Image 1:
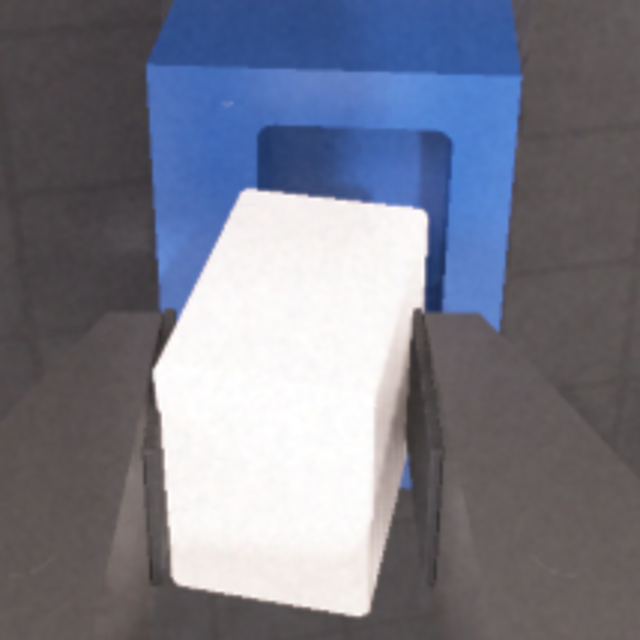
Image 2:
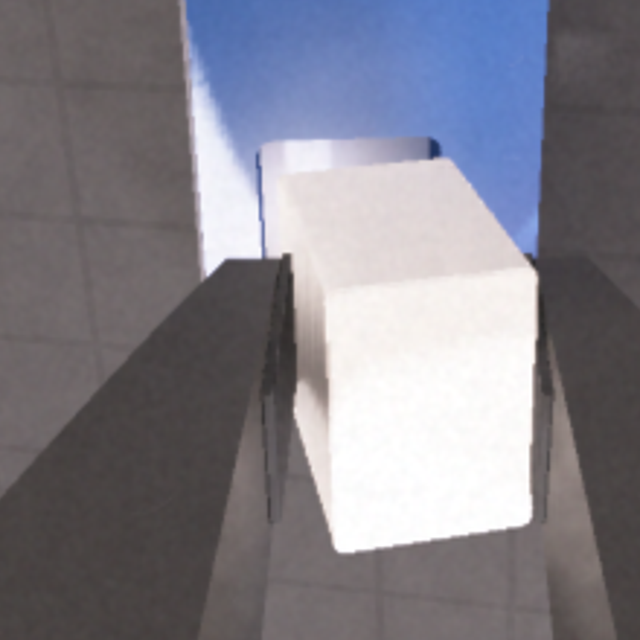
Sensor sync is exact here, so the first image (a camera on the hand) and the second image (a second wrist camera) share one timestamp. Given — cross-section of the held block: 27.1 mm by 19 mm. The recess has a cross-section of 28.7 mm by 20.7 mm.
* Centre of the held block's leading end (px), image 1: (332, 306)
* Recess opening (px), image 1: (351, 245)
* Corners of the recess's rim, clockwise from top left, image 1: (256, 124), (453, 130), (439, 357), (259, 349)
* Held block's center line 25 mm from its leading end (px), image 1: (275, 468)
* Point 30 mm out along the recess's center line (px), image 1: (336, 411)
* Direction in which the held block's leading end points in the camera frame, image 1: [0.23, -0.56, 0.80]
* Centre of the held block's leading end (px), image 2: (369, 280)
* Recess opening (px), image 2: (351, 252)
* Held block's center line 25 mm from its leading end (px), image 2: (424, 394)
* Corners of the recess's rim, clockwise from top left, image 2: (255, 142), (441, 135), (439, 354), (267, 362)
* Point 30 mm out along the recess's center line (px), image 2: (366, 401)
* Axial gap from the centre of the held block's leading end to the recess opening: 9.7 mm
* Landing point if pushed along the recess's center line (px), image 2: (364, 239)
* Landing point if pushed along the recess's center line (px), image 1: (337, 258)
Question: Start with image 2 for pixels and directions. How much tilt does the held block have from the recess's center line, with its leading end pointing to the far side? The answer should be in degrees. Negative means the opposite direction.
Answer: 3.4
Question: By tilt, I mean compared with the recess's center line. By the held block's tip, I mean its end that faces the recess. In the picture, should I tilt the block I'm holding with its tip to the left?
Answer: No
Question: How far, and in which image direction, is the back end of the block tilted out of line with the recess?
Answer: 8.8° to the right
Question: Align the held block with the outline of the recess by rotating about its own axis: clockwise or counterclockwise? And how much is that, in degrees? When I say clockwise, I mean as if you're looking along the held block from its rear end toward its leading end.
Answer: 0.0 deg
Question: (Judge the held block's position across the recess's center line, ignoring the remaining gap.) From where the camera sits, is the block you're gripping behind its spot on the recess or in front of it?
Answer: In front
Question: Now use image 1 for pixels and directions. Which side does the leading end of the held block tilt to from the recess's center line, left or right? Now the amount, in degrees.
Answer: Right, 8.2 deg
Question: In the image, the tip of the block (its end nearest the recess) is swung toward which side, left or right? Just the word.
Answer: right
